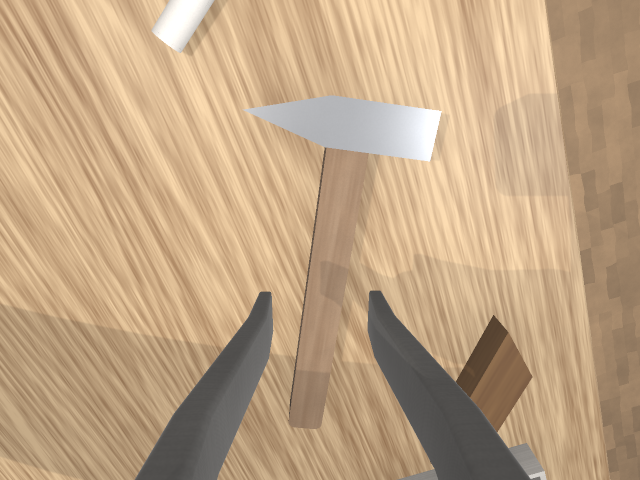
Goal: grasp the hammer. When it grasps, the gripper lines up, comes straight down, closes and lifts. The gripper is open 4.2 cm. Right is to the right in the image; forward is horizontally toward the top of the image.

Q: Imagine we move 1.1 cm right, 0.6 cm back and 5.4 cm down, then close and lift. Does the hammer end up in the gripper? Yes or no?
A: No
